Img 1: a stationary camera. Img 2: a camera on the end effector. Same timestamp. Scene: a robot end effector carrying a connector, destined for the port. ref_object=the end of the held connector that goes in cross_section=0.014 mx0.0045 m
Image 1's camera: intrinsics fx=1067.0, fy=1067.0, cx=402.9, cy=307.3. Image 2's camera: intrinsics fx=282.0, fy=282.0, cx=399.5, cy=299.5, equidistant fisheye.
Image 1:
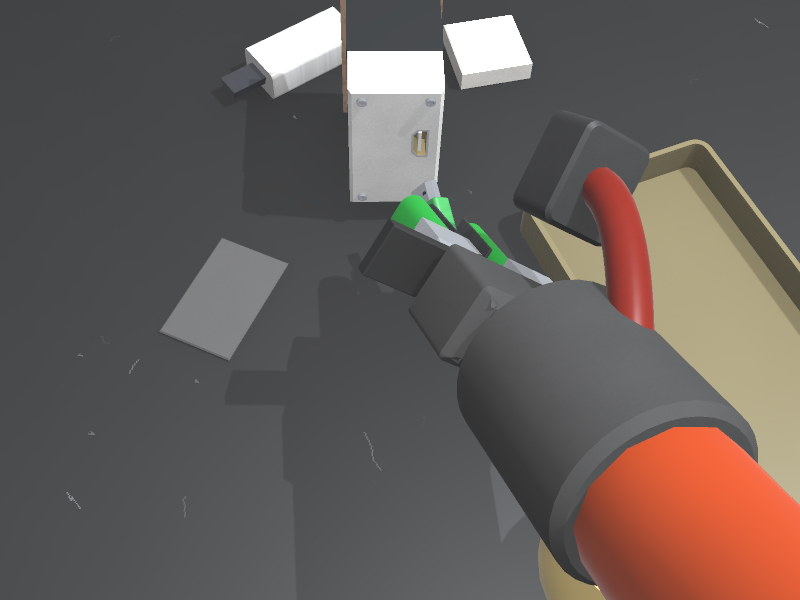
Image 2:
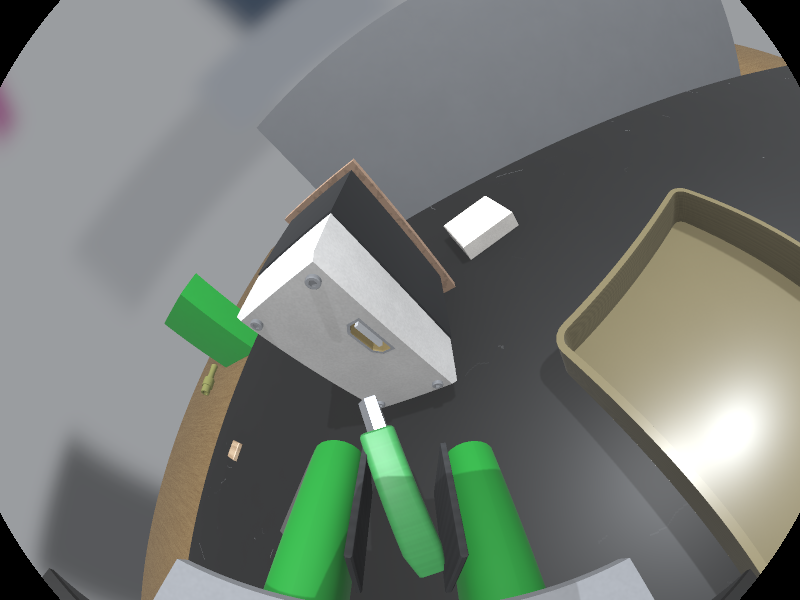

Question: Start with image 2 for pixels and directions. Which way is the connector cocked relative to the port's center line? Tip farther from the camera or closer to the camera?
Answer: closer
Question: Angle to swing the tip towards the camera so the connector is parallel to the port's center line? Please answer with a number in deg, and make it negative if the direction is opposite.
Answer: -3
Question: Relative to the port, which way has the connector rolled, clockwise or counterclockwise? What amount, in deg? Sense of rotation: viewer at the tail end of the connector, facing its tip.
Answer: clockwise, 30°
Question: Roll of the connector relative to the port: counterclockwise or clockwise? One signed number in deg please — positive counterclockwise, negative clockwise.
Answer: -30
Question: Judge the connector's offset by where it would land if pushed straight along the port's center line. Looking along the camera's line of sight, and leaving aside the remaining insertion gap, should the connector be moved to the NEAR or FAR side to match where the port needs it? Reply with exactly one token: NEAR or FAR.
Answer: NEAR
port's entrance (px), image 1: [419, 143]
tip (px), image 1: [421, 187]
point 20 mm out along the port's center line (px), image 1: [421, 181]
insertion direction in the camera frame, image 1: [-0.03, -0.84, 0.54]
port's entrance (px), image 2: [368, 338]
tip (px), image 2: [370, 406]
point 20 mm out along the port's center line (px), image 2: [364, 399]
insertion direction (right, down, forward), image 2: [-0.01, -0.67, 0.74]
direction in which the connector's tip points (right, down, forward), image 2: [-0.34, -0.70, 0.63]
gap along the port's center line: 21.1 mm
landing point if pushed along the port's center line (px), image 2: [374, 342]
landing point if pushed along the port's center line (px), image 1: [419, 147]
